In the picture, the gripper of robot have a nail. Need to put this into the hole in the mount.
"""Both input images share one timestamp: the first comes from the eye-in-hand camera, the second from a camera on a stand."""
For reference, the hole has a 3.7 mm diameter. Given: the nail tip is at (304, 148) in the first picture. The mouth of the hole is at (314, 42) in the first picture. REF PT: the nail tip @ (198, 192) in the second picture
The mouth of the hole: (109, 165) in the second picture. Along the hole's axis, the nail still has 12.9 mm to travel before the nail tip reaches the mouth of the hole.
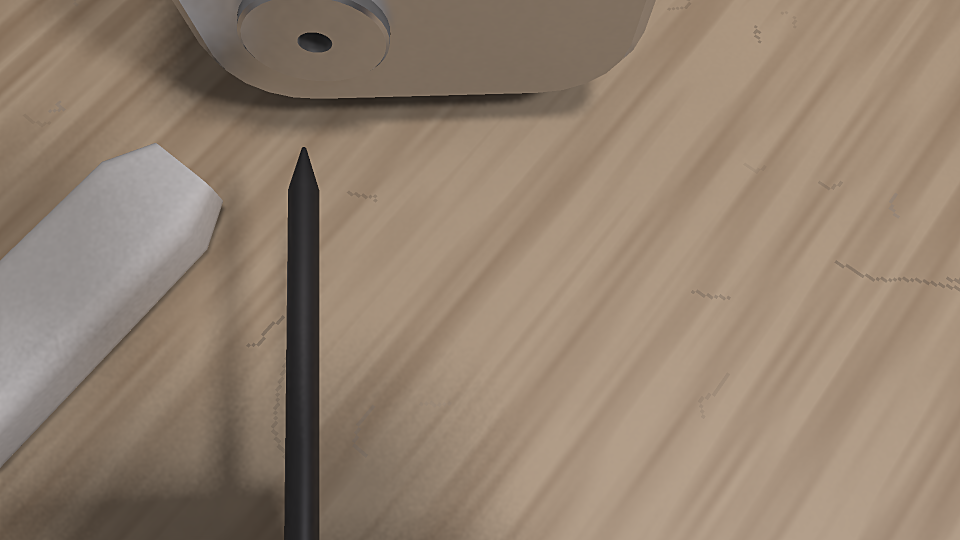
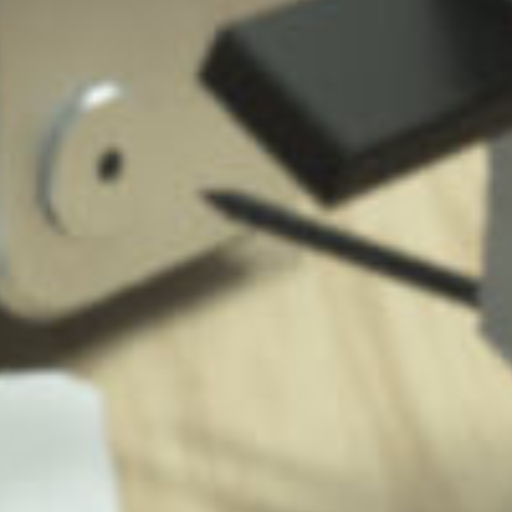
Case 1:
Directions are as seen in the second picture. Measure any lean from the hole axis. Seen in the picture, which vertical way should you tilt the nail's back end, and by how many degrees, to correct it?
Up, 2°
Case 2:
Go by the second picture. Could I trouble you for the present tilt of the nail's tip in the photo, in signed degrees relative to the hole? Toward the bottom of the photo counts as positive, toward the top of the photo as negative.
-2°
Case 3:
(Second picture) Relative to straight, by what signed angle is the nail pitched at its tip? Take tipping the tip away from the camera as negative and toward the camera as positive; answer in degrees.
+3°
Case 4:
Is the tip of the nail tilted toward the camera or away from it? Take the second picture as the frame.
toward
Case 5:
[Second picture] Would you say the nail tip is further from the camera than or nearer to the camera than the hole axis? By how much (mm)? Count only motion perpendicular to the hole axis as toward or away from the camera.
0.7 mm nearer
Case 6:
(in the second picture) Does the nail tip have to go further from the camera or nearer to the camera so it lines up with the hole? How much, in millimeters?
0.7 mm further
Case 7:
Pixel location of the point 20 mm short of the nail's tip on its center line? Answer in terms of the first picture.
(302, 341)
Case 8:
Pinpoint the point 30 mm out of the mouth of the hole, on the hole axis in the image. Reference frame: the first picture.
(303, 311)
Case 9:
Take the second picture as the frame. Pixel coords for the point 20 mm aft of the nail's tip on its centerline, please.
(353, 249)
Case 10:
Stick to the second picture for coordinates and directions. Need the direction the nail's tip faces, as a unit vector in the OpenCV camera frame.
[-0.81, -0.23, 0.54]
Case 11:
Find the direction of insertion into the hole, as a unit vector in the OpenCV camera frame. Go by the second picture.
[-0.80, -0.20, 0.57]
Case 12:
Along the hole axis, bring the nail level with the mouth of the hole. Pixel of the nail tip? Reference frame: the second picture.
(105, 162)
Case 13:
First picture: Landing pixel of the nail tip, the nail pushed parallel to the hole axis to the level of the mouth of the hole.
(308, 39)
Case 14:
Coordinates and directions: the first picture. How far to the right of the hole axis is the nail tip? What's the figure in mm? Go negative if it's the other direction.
-0.6
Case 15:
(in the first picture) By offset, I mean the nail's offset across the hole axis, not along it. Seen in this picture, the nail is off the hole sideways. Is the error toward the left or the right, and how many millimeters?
Toward the left, 0.6 mm
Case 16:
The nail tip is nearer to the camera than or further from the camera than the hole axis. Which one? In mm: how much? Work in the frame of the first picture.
0.4 mm nearer
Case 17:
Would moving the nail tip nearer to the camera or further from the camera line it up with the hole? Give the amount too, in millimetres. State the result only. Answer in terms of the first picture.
0.4 mm further
